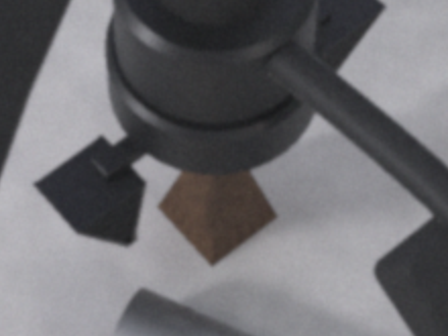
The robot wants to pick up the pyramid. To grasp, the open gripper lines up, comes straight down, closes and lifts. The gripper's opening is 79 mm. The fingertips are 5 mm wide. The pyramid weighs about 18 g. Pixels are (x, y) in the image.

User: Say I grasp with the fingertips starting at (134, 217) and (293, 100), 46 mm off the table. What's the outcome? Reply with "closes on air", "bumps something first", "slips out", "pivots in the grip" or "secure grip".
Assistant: secure grip
